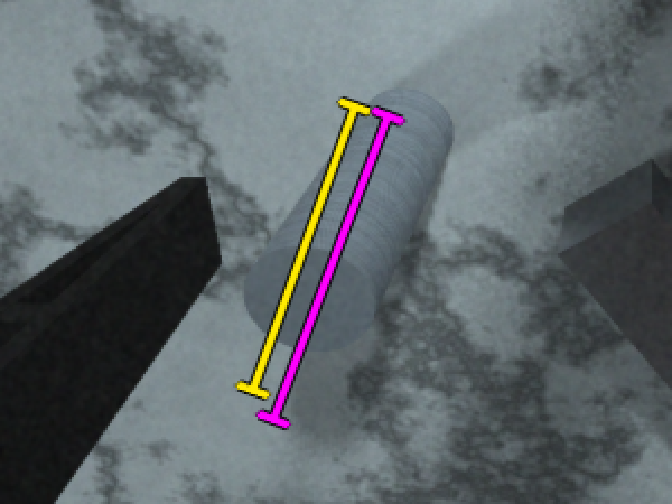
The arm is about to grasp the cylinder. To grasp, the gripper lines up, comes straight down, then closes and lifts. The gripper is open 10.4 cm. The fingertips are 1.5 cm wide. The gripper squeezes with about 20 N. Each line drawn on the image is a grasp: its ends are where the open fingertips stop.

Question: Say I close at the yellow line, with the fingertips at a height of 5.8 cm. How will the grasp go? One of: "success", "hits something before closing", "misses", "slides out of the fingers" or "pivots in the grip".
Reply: success
